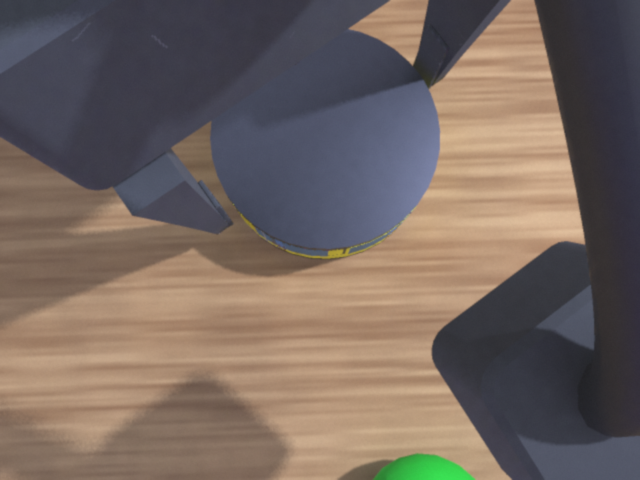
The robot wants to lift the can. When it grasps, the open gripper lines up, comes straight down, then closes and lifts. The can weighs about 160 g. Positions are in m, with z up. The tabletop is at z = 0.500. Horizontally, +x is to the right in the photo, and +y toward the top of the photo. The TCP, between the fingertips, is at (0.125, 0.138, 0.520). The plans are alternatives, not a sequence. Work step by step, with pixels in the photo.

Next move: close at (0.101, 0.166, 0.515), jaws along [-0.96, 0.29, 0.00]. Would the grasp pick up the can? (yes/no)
Open fingertips: (157, 49) and (375, 113)
Their height above the table: 0.015 m
Way in: a finger hits the can at (387, 83).
Answer: no

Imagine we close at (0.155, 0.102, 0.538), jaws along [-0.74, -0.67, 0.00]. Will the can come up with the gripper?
Open fingertips: (314, 316) and (503, 143)
Their height above the table: 0.038 m
Way in: clear.
Between the pads: nothing. They close 0.003 m short of it.
Answer: No.

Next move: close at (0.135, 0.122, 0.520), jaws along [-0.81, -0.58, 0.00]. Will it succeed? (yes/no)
Open fingertips: (251, 253) and (445, 118)
Their height above the table: 0.020 m
Way in: clear.
The fingers overlap it by 0.015 m from their tips.
Width at the pads: 0.079 m
Once gripped, the pads press on it about 20° from head-on.
Weight: about 160 g
Center of mass: (324, 148), 0.018 m horizontally from the middle of where it's gripped
The pads can hold that.
Answer: yes

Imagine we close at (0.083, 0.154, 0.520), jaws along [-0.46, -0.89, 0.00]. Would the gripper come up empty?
Open fingertips: (161, 207) and (273, 7)
Their height above the table: 0.020 m
Way in: clear.
The fingers overlap it by 0.015 m from their tips.
They only catch its edge, so the first finger pushes it aside.
Answer: Yes.

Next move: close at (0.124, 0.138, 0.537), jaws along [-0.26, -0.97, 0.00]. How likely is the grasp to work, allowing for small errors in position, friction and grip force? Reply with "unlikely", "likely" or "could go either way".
Open fingertips: (290, 252) and (355, 15)
Their height above the table: 0.037 m
Way in: clear.
Between the pads: nothing. They close 0.002 m short of it.
Answer: unlikely
